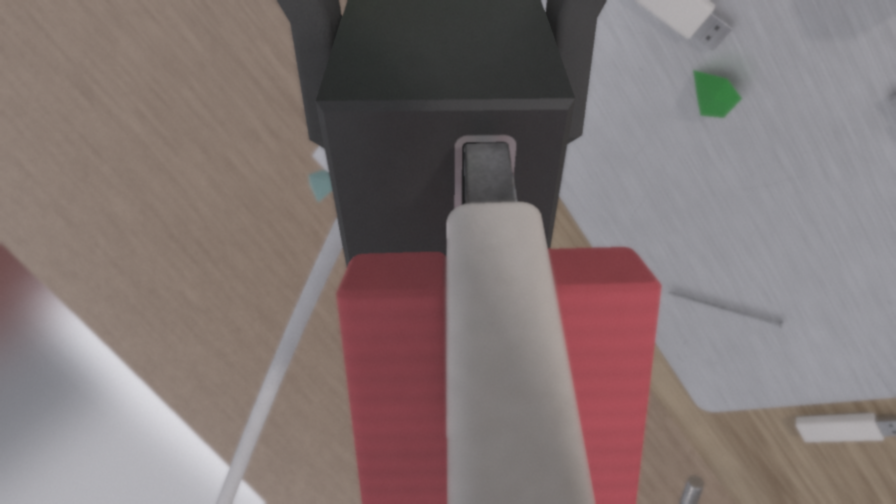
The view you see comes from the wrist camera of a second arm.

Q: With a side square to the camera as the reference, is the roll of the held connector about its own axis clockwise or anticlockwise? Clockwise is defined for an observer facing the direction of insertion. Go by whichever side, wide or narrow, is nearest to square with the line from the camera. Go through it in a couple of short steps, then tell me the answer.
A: Across its tip, its midline runs from (465, 190) to (506, 189)
Square to the camera, that would run from (465, 191) to (506, 187)
So it's rolled about 4° clockwise
So: Clockwise

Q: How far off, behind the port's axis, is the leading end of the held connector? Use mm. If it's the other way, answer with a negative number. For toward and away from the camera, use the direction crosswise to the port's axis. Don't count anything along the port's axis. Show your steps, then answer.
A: Tip at (485, 189), port at (483, 188)
Gap along the axis ≈ 3.0 mm
Pushed straight in, it lands at (484, 173)
Its miss has a component of 15.1 px toward the viewer
Scale that way ≈ 7.13 px/mm
Offset = 15.1 / 7.13 = 2.1 mm
So: -2.1

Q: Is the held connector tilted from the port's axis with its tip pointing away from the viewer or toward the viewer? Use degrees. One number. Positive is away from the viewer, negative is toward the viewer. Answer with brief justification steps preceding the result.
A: Tip at (485, 189)
30 mm back along its center line: (507, 453)
If it were straight, that would be at (511, 453)
The difference has a component of 0.5 px toward the viewer
At about 6.78 px/mm, that's 0.5 / 6.78 = 0.1 mm
Its rear end leans asin(0.1 / 30) = 0° that way
So: 0

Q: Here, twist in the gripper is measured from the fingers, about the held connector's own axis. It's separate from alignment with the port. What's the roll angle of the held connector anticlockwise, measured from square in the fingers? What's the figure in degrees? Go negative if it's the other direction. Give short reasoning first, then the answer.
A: Across its tip, its midline runs from (465, 190) to (506, 189)
Square in the fingers, that would run from (465, 190) to (506, 189)
So it's rolled about 0°
So: 0

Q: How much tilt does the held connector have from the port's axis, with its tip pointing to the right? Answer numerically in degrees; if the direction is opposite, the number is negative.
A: 0

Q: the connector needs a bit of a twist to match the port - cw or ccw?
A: cw

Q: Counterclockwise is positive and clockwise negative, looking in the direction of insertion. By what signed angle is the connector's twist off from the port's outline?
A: +2°

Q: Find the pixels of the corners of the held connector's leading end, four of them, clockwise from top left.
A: (464, 142), (508, 141), (505, 230), (465, 231)

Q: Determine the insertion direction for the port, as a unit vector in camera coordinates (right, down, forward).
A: [-0.01, -0.69, 0.72]
